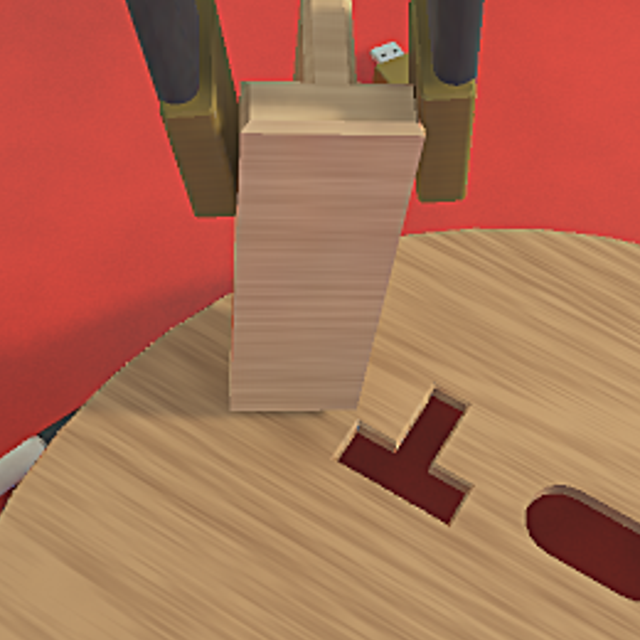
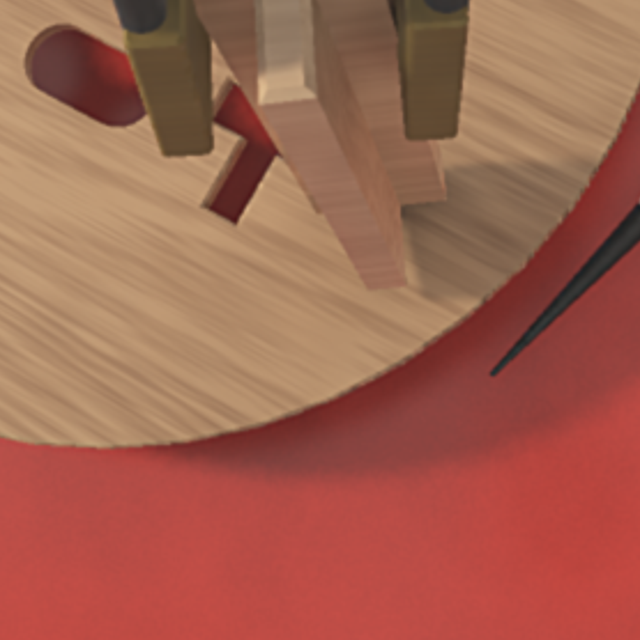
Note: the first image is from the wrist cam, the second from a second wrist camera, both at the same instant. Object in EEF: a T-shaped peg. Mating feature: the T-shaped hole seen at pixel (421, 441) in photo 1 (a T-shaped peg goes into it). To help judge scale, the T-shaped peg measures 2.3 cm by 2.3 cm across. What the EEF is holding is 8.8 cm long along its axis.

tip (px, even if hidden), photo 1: [291, 356]
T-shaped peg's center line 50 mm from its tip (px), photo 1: [310, 213]
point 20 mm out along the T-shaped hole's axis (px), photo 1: [437, 386]
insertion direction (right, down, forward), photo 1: [-0.09, 0.60, 0.80]
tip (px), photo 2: [383, 227]
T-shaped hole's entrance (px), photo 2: [251, 160]
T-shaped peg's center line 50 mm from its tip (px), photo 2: [335, 124]
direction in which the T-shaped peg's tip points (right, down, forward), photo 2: [0.17, 0.32, 0.93]
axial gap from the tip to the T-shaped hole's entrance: 4.0 mm
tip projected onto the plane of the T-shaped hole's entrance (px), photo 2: [386, 231]
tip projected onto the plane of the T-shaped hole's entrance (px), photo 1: [290, 367]
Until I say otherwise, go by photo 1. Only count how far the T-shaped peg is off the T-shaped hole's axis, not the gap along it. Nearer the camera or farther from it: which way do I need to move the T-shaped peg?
Nearer the camera.
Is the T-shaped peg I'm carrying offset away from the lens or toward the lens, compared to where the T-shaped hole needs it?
It's offset away from the lens.
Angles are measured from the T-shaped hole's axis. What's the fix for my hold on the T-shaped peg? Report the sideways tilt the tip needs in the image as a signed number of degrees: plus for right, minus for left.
2°
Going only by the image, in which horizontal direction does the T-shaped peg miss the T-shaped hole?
Leftward
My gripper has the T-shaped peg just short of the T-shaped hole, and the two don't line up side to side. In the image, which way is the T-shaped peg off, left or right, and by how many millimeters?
Left, 26.6 mm
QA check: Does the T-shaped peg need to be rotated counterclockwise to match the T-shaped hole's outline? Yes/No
No
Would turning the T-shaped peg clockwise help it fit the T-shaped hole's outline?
Yes.
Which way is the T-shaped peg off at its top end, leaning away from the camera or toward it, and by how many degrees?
Toward the camera, 6°
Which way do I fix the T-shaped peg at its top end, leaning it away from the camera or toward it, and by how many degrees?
Away from the camera, 6°
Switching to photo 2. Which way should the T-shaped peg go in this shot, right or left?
It should go left.
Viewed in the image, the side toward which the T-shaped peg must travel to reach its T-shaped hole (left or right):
Left
